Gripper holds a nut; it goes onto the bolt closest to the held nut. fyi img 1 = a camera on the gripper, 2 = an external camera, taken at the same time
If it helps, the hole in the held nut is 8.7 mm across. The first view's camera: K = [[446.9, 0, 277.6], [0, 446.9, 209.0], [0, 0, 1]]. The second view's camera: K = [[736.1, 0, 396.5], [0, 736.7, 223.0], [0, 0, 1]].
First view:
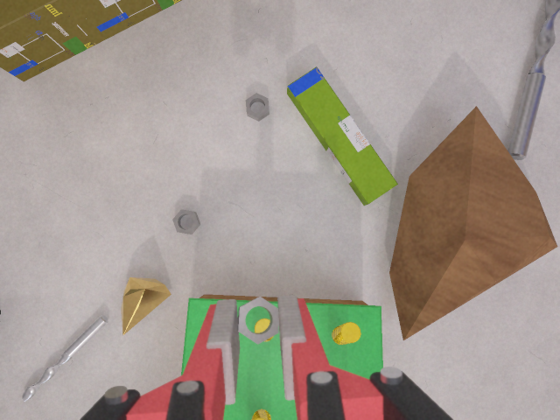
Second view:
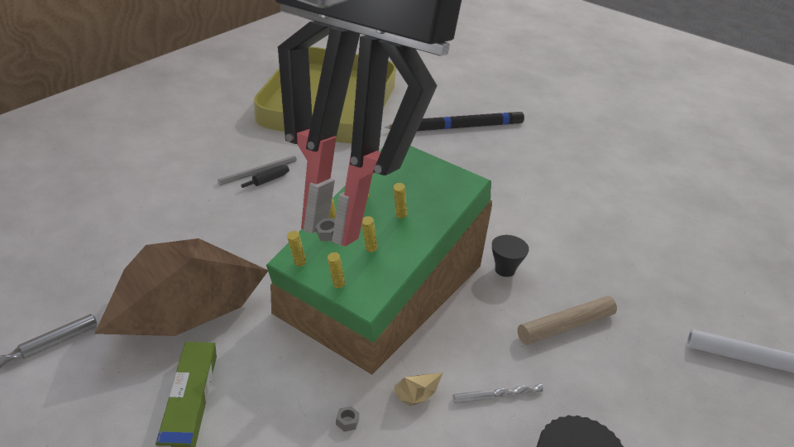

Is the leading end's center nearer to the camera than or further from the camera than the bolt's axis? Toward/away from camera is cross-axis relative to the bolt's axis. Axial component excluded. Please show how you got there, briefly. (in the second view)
Leading end at (329, 234), bolt at (333, 257)
Gap along the axis ≈ 24.7 mm
Pushed straight on, it lands at (334, 260)
Its miss has a component of 3.2 px nearer to the camera
Scale that way ≈ 1.26 px/mm
Offset = 3.2 / 1.26 = 2.5 mm
=> Nearer
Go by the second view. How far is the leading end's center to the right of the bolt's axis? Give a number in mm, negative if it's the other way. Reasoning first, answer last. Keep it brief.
Leading end at (329, 234), bolt at (333, 257)
Gap along the axis ≈ 24.7 mm
Pushed straight on, it lands at (334, 260)
Its miss has a component of 0.4 px to the right
Scale that way ≈ 1.63 px/mm
Offset = 0.4 / 1.63 = 0.2 mm
=> +0.2
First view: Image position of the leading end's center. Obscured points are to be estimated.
(257, 319)
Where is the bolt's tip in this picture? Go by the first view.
(264, 328)
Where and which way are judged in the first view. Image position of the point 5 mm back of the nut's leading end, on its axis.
(258, 320)
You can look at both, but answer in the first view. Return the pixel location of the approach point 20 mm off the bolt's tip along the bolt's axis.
(263, 325)
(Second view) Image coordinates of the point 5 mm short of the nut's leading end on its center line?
(327, 227)
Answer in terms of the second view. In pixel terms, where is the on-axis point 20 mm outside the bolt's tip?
(329, 236)
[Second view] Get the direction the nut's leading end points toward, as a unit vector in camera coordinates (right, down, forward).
[0.11, 0.76, 0.64]
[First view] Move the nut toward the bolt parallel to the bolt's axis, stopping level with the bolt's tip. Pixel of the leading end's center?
(259, 324)
